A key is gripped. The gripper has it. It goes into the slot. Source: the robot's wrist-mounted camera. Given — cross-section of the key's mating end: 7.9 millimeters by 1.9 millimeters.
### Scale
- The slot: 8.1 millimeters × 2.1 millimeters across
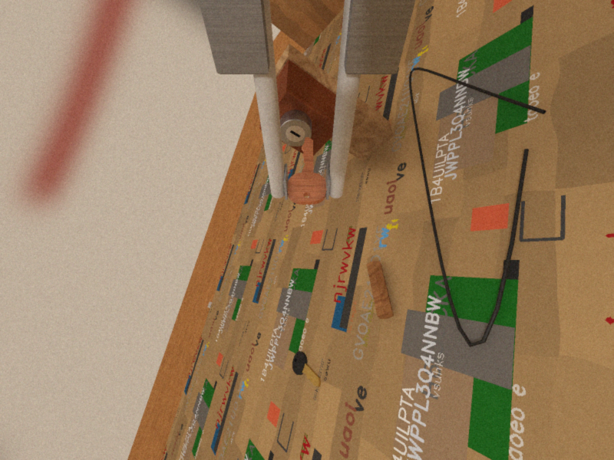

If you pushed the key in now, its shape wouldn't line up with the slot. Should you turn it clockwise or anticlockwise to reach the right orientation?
Turn it clockwise.
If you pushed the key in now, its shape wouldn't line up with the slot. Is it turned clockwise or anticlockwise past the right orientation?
It's turned anticlockwise past it.
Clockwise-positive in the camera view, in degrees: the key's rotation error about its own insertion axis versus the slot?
-36.3°
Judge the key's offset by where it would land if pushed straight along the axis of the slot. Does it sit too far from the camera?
No.
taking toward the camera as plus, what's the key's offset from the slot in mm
+7.7 mm
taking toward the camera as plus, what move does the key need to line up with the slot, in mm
-7.7 mm
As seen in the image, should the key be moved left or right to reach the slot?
Left
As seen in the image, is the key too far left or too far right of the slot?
Too far right
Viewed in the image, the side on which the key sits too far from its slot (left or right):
Right
